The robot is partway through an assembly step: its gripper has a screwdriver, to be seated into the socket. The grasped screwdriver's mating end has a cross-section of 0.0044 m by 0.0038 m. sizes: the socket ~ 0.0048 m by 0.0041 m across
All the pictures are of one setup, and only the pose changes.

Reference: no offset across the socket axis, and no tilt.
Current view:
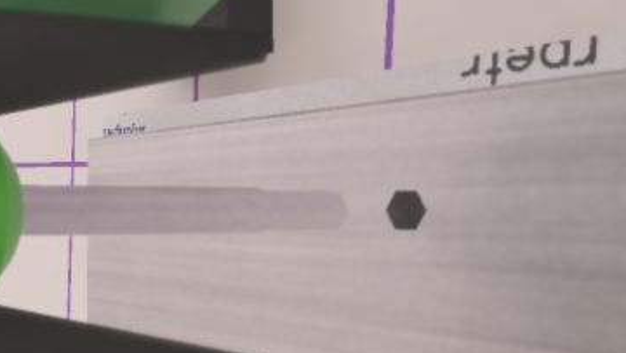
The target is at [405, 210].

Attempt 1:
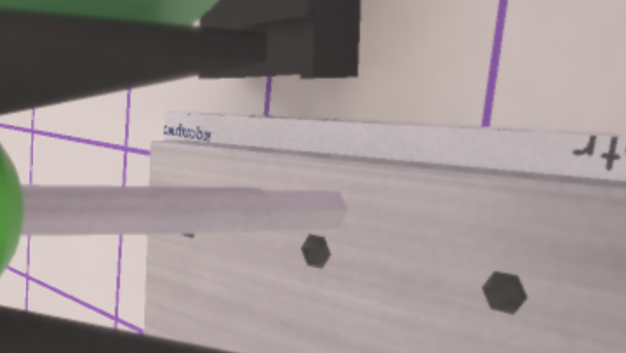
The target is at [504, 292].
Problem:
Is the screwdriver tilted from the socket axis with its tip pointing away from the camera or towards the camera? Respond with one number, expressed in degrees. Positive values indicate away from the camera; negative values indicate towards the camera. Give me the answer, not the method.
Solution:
+1
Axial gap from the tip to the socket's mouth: 18.2 mm

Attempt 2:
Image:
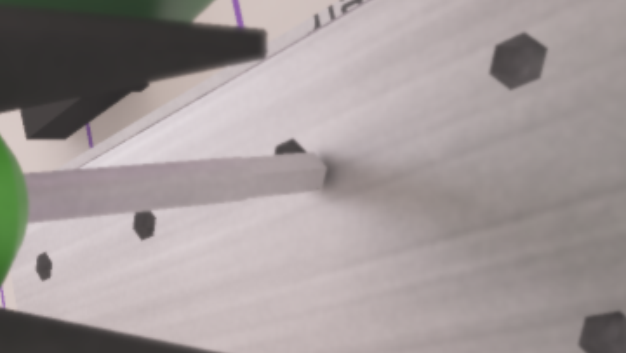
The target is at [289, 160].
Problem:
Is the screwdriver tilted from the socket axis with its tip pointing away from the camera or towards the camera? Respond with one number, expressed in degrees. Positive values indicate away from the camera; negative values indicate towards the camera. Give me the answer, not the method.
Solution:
+1
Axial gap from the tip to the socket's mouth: 0.3 mm

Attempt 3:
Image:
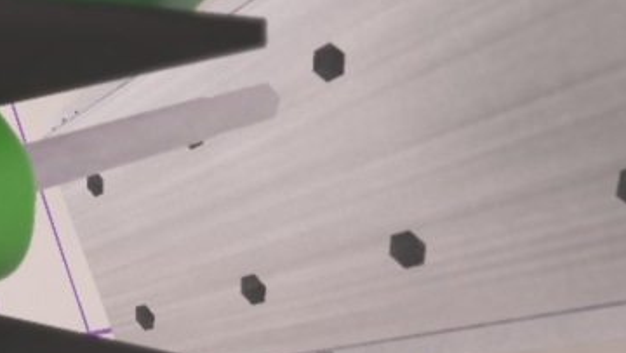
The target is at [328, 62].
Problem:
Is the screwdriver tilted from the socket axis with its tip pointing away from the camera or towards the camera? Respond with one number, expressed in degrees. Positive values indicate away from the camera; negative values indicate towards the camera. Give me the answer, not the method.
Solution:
+6
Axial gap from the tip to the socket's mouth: 14.2 mm

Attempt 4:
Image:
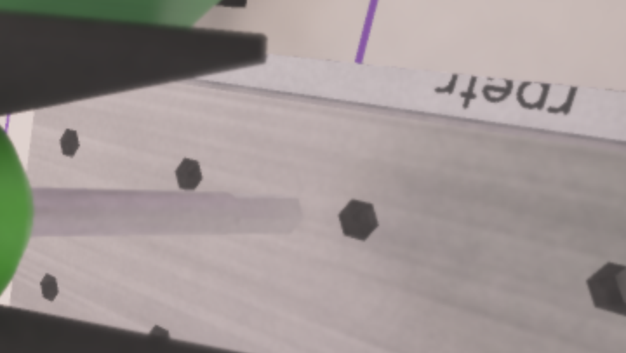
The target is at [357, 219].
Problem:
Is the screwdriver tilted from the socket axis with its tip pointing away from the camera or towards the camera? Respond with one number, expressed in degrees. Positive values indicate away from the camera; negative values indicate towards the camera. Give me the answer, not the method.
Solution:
+1
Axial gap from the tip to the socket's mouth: 7.3 mm

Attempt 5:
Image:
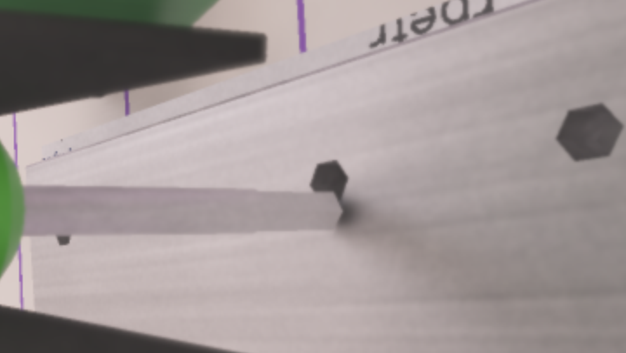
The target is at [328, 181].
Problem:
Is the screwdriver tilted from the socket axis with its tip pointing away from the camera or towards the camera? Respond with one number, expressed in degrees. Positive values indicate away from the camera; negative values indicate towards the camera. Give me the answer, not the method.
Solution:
0
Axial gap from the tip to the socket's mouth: 0.9 mm

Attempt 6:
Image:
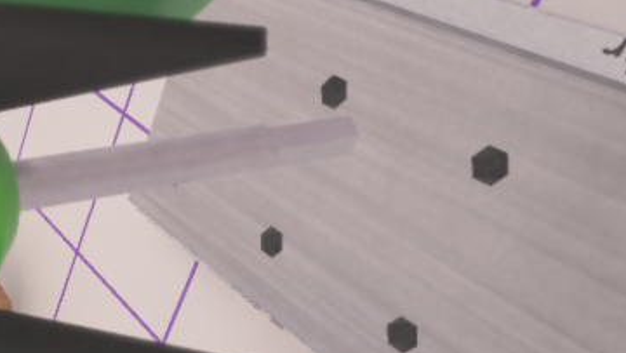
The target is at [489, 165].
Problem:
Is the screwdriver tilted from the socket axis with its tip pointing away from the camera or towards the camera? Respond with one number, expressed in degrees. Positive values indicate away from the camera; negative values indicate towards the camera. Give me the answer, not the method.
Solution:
-2
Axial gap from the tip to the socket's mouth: 27.2 mm

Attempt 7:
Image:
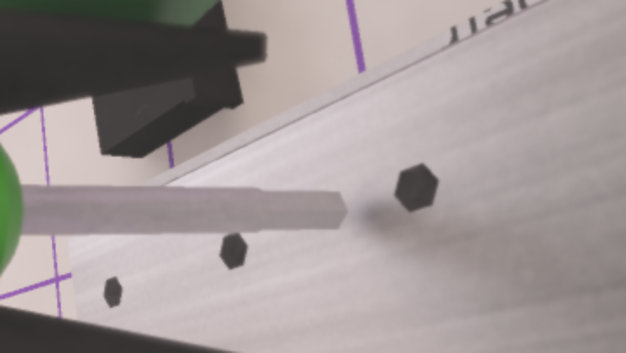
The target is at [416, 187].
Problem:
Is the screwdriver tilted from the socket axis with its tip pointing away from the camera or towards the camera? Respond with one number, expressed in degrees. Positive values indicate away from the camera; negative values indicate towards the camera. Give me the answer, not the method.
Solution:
0
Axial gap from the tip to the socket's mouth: 2.2 mm
